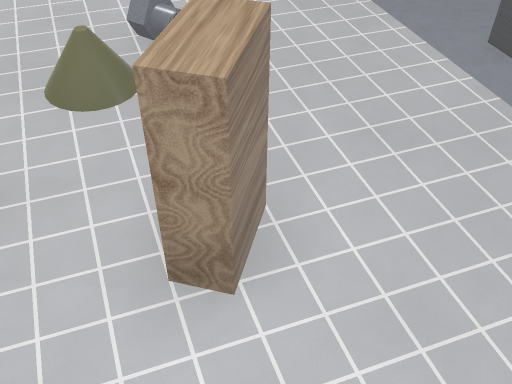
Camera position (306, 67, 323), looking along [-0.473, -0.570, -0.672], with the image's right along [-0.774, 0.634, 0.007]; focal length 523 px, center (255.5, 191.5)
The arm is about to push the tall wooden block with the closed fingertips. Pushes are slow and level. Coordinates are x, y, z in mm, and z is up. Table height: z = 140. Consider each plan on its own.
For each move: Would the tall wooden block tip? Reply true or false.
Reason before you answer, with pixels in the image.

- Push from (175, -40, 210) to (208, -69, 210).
Center of mass: (215, 153)
Path: (343, 117) to (226, 115)
The push is 70 mm up, and the edge of the base is 16 mm past the center of mass.
Tipping takes table friction over about 0.2, and most tables have more.
Answer: true

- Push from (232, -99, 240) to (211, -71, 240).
Center of mass: (215, 153)
Path: (120, 31) to (215, 43)
The push is 100 mm up, and the edge of the base is 15 mm past the center of mass.
Tipping takes table friction over about 0.1, and most tables have more.
Answer: true
